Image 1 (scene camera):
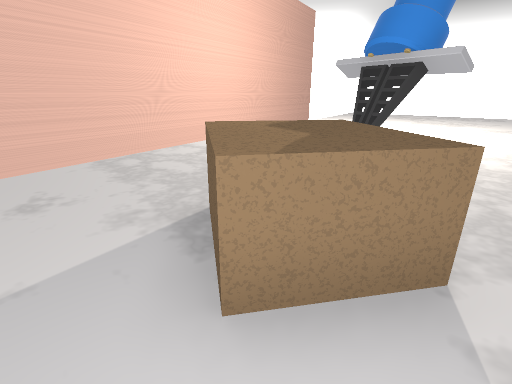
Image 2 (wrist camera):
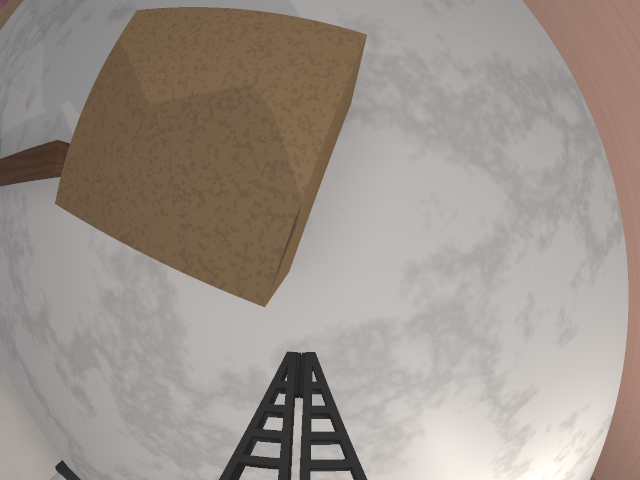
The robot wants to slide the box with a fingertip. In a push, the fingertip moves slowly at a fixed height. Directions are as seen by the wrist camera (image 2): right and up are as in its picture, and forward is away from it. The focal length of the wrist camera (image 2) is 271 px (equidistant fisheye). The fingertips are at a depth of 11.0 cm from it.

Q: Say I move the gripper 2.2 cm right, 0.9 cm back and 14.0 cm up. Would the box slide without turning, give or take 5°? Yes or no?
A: No
